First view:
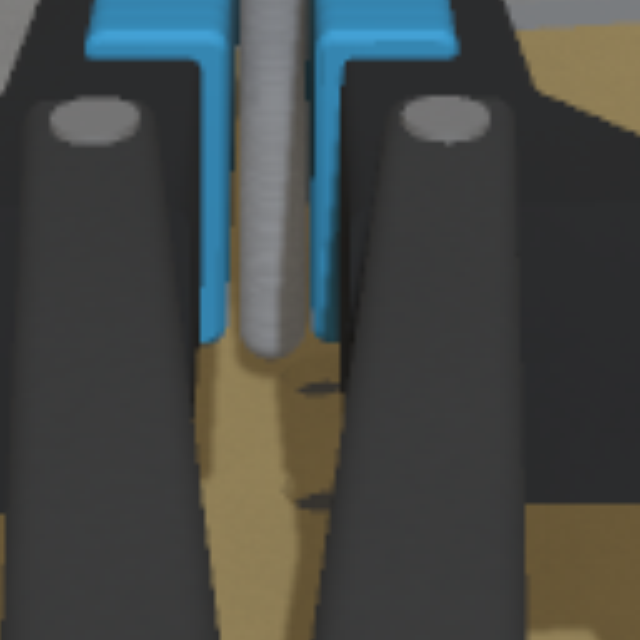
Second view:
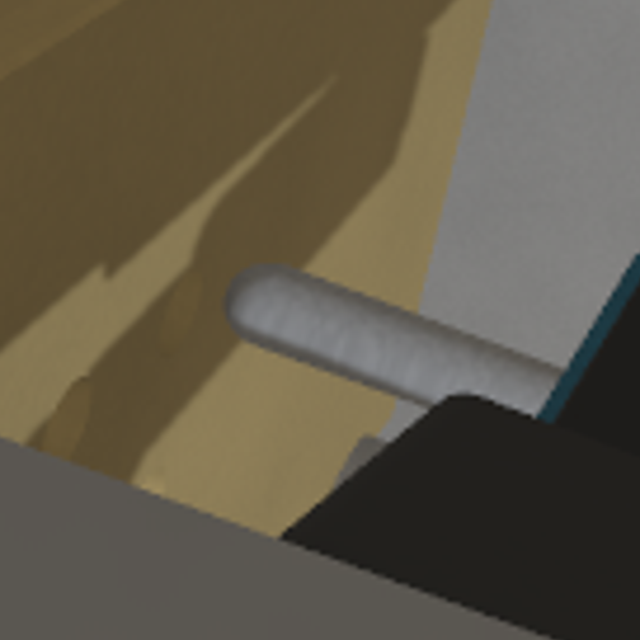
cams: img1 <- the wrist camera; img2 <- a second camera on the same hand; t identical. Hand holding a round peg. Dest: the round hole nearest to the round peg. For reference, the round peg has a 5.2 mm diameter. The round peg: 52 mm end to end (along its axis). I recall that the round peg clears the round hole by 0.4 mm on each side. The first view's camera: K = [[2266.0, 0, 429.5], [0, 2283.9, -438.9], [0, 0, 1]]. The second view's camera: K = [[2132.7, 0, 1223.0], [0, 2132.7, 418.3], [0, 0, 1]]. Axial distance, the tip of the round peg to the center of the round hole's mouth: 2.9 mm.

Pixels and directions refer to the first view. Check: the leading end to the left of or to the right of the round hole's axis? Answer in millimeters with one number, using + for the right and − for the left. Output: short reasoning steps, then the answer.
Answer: Leading end at (272, 354), round hole at (320, 374)
Gap along the axis ≈ 2.9 mm
Pushed straight in, it lands at (274, 389)
Its miss has a component of 46.9 px to the left
Scale that way ≈ 12.92 px/mm
Offset = 46.9 / 12.92 = 3.6 mm
Final answer: -3.6
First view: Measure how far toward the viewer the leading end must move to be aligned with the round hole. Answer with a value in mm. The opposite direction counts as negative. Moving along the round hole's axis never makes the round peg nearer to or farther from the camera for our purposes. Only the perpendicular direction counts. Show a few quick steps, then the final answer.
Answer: The first view: leading end at (272, 354), round hole at (320, 374)
The second view: leading end at (228, 289), round hole at (180, 313)
Let g be the gap along the axis, d the offset away from the first view's camera, and s the offset to the right in the first view
s ≈ -3.6 mm
In the first view it looks 1.7 mm out along the axis: 0.86 g + 0.51 d + 0.01 s = 1.7
In the second view it looks -2.2 mm across the axis (down is positive): -0.55 d + 0.84 s = -2.2
Solving: g = 2.9 mm, d = -1.5 mm
Final answer: -1.5
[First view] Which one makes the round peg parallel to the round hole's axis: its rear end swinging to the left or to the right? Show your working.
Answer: Leading end at (272, 354)
20 mm back along its center line: (273, 107)
If it were straight, that would be at (257, 110)
The difference has a component of 15.6 px to the right
At about 13.31 px/mm, that's 15.6 / 13.31 = 1.2 mm
Its rear end leans asin(1.2 / 20) = 3° that way, so its leading end points to the left
Final answer: left
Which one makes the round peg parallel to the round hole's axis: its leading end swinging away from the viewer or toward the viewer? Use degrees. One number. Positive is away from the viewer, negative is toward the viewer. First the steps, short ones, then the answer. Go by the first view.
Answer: If it were straight, the round peg would be seen about 60° from end-on
It's seen about 61° from end-on
Its rear end leans 61 - 60 = 1° away from the viewer, so its leading end points toward the viewer
Final answer: +1
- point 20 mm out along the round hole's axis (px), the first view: (307, 133)
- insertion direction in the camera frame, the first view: [0.04, 0.98, 0.19]
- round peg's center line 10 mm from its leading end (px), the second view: (395, 351)
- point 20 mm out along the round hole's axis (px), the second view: (508, 418)
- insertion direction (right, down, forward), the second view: [-0.93, -0.32, -0.18]
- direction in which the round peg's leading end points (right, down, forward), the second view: [-0.91, -0.36, -0.22]
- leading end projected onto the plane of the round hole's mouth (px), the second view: (178, 273)
